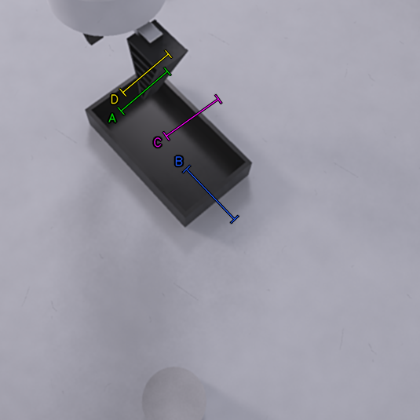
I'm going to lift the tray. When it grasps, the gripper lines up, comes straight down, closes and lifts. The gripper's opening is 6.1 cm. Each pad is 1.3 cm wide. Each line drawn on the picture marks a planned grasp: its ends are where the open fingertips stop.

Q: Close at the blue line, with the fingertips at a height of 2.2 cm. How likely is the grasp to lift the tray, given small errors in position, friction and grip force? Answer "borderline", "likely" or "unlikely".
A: likely
